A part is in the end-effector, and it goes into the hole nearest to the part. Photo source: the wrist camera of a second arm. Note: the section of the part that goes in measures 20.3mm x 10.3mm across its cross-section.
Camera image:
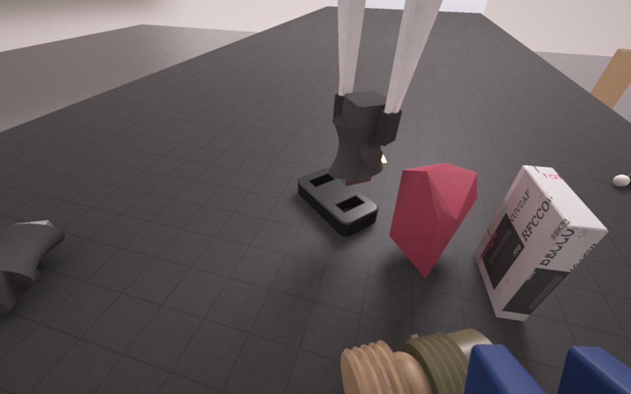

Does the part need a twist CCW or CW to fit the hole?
It needs a 12.3° twist CCW.
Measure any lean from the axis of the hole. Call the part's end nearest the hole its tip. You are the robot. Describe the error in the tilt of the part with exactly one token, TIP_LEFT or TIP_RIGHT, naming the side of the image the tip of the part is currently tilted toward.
TIP_LEFT
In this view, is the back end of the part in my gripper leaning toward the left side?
No
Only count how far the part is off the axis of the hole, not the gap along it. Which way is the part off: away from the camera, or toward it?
toward
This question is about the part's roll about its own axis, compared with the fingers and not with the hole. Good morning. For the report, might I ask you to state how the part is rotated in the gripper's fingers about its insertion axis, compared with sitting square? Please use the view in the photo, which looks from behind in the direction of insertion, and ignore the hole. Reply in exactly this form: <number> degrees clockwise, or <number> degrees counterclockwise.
22.8 degrees clockwise
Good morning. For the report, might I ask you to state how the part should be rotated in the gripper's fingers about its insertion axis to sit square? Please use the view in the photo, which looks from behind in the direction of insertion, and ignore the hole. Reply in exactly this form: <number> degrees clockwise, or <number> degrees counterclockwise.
22.8 degrees counterclockwise
